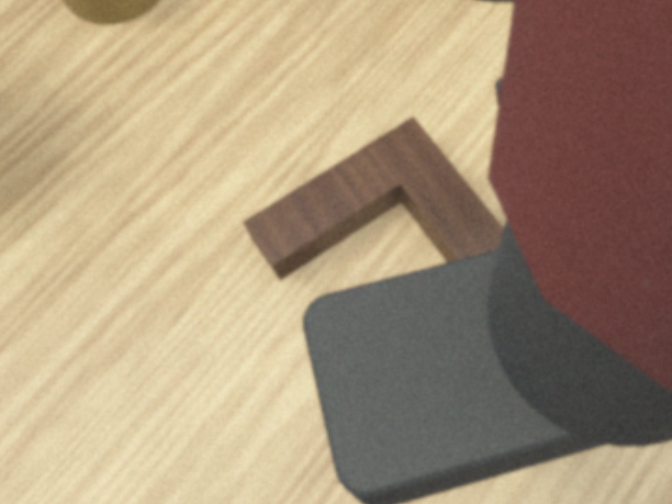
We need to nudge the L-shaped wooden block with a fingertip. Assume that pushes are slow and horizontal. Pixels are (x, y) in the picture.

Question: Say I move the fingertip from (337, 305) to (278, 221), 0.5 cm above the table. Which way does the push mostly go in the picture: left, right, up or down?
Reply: up

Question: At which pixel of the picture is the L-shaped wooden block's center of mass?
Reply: (404, 218)

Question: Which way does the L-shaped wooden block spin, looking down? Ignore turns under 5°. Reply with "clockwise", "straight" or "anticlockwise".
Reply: clockwise
